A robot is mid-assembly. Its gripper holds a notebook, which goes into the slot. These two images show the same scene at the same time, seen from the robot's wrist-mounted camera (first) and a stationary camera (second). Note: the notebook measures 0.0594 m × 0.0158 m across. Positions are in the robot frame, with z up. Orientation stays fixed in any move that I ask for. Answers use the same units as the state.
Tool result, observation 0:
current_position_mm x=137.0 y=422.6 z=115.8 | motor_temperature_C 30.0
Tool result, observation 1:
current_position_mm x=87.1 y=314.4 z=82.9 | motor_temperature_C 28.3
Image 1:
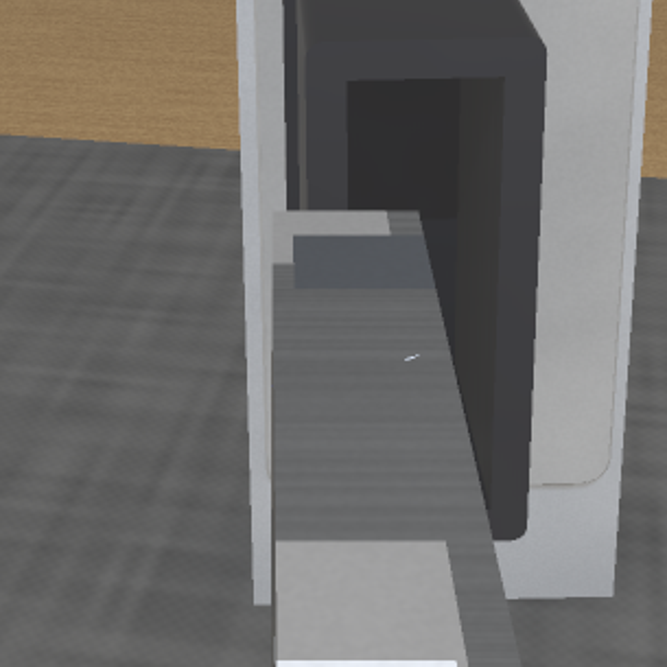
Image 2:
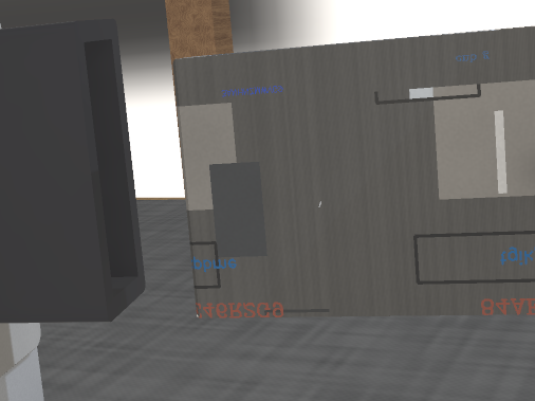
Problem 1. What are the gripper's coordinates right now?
x=87.1 y=314.4 z=82.9
